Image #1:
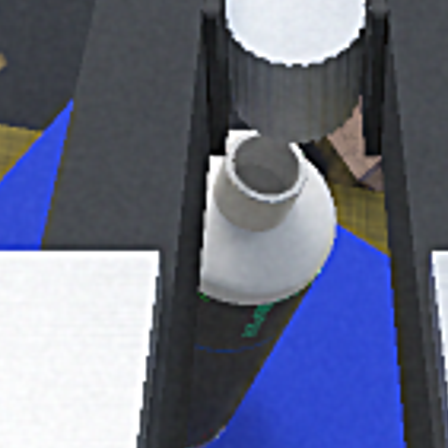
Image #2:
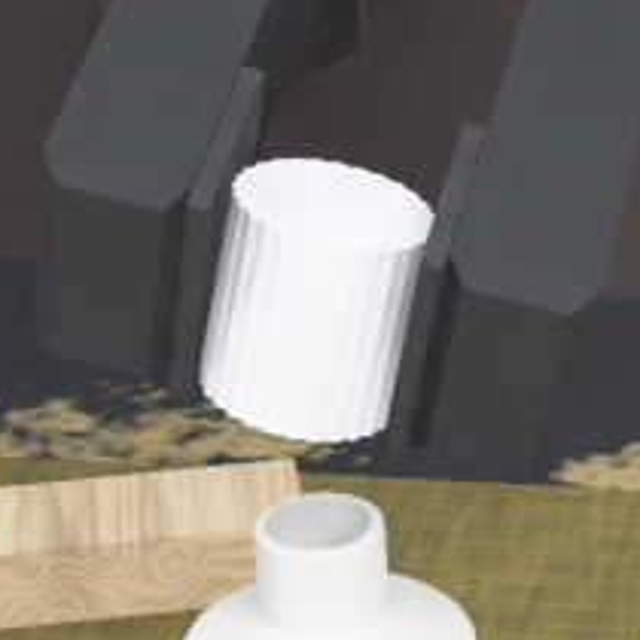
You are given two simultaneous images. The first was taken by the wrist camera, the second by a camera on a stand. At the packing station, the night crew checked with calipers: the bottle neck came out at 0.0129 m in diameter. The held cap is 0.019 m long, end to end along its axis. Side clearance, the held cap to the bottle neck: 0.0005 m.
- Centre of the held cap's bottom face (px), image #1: (295, 88)
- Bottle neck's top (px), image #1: (266, 164)
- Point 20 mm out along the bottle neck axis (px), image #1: (300, 91)
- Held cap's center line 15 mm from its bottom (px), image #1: (295, 25)
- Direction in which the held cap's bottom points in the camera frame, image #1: [0.00, 0.59, 0.81]
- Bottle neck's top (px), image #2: (318, 522)
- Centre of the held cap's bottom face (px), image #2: (296, 390)
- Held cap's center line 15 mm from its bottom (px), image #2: (326, 244)
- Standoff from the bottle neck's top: 16 mm
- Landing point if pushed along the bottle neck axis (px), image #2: (308, 539)
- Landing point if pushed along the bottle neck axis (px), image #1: (269, 146)

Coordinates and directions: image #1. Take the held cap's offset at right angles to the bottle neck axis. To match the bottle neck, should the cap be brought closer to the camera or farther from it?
Closer

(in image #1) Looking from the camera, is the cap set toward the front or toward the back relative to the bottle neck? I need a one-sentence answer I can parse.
It is set toward the back.

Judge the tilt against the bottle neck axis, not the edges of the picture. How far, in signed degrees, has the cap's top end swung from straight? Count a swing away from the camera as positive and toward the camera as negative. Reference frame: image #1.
-5.7°

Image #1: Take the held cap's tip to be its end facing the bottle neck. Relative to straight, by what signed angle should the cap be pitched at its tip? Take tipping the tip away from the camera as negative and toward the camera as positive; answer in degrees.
+5.7°

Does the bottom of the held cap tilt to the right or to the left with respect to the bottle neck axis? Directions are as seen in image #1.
Right

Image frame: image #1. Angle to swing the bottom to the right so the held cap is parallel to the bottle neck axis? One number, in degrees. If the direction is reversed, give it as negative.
-13.3
